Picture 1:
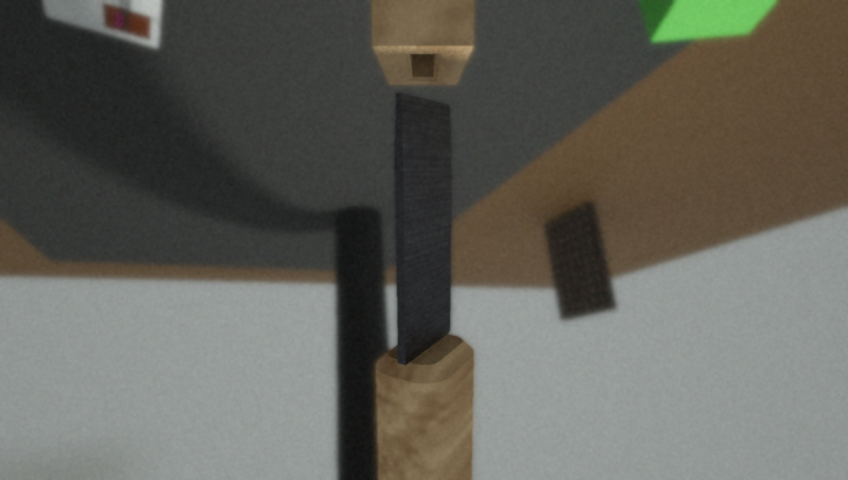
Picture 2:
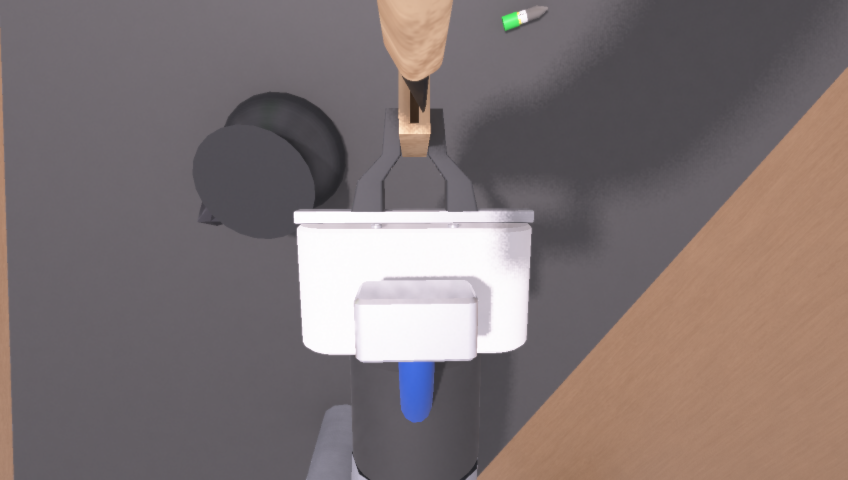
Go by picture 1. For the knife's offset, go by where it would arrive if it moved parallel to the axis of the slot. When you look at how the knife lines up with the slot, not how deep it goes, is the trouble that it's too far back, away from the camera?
Yes
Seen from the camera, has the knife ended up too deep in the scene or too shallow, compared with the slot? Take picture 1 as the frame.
Too deep
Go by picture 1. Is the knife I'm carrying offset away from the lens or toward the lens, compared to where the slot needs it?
It's offset away from the lens.
